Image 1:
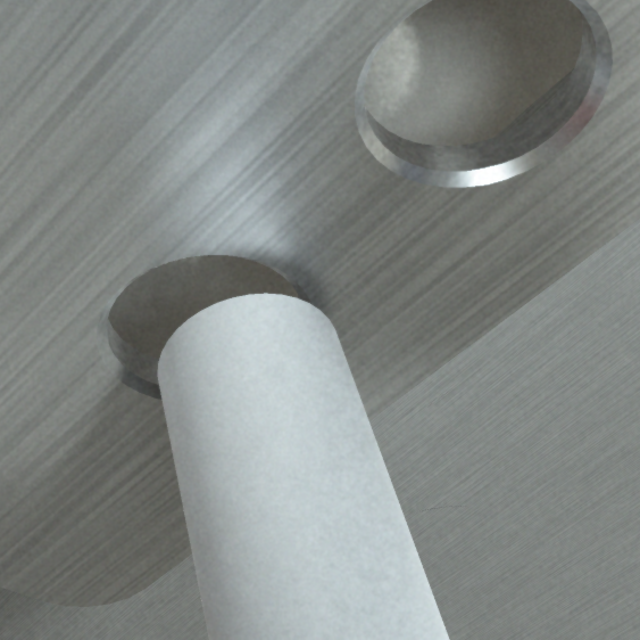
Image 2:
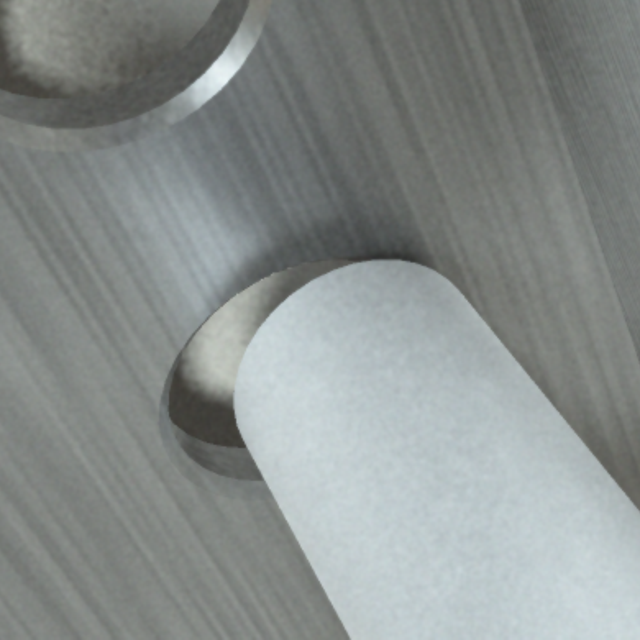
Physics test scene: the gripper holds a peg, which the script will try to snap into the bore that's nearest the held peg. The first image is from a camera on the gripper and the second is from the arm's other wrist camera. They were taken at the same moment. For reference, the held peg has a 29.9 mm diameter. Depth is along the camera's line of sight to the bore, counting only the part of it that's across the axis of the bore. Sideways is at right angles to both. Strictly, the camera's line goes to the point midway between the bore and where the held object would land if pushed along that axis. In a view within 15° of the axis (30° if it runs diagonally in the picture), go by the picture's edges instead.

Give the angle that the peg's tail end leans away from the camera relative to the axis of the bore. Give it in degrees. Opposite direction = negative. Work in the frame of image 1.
-3

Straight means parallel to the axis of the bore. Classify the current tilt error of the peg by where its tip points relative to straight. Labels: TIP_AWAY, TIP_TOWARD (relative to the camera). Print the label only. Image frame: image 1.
TIP_AWAY

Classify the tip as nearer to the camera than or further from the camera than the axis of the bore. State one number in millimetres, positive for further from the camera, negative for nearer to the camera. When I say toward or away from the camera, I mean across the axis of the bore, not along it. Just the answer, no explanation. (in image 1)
+1.7
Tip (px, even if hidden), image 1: x=246, y=354
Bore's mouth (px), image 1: x=206, y=333
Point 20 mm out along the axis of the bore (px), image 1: x=218, y=431
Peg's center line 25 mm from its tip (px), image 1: x=279, y=473
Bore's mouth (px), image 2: x=306, y=382
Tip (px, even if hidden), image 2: x=351, y=364
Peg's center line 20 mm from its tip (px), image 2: x=421, y=467
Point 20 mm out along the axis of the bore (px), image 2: x=372, y=498
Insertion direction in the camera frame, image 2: [-0.41, -0.49, 0.77]
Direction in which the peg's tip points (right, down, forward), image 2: [-0.39, -0.40, 0.83]
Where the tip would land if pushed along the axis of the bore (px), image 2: x=338, y=342
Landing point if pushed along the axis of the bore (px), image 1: x=243, y=335
